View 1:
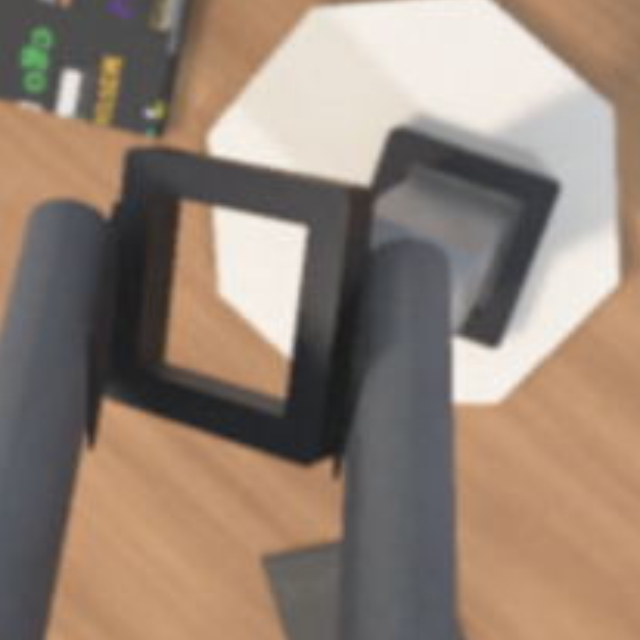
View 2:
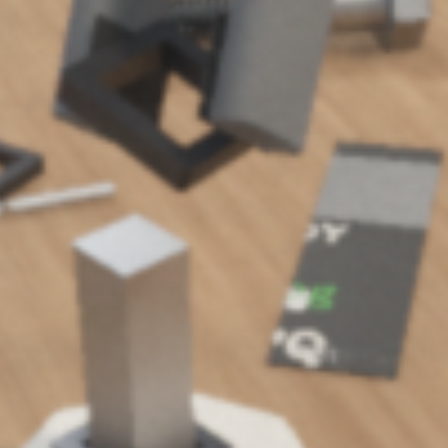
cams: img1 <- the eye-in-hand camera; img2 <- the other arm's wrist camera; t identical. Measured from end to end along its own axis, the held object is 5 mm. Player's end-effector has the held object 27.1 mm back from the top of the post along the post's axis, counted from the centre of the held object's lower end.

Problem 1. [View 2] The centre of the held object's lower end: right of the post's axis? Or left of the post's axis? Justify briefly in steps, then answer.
Leading end at (168,116), post at (130,244)
Gap along the axis ≈ 27.1 mm
Pushed straight on, it lands at (173,269)
Its miss has a component of 41.6 px right
Scale that way ≈ 5.92 px/mm
Offset = 41.6 / 5.92 = 7.0 mm
Answer: Right
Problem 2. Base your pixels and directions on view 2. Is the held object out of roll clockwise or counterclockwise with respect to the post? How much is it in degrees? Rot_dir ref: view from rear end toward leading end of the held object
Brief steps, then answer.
Across its leading end, its midline runs from (105,69) to (231,164)
Matched to the post, that would run from (117,64) to (220,169)
So it's rolled about 11° counterclockwise
Answer: Counterclockwise, 11°
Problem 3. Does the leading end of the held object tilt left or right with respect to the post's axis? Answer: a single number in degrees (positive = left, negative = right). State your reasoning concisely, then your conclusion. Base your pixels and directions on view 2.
Leading end at (168,116)
10 mm back along its center line: (184,62)
If it were straight, that would be at (165,53)
The difference has a component of 17.6 px right
At about 6.69 px/mm, that's 17.6 / 6.69 = 2.6 mm
Its rear end leans asin(2.6 / 10) = 15° that way, so its leading end points left
Answer: +15
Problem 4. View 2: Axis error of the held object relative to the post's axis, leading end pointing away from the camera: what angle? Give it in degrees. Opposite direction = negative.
+13
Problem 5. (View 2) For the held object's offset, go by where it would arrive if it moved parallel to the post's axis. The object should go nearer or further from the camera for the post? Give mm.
Further, 8.7 mm.
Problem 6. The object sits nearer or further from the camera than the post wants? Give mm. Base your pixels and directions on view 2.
Nearer, 8.7 mm.
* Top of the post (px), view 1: (397,290)
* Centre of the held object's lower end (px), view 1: (245,296)
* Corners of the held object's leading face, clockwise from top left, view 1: (155,143), (379,187), (342,460), (131,390)
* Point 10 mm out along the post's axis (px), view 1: (383,305)
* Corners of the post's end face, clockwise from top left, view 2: (71,242), (136,214), (189,245), (125,275)
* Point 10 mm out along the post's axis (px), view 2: (127,191)
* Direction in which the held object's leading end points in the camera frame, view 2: [-0.29, 0.56, 0.78]
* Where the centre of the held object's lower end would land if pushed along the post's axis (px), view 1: (306,255)
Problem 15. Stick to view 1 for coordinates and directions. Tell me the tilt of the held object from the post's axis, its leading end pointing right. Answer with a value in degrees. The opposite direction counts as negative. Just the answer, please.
+20
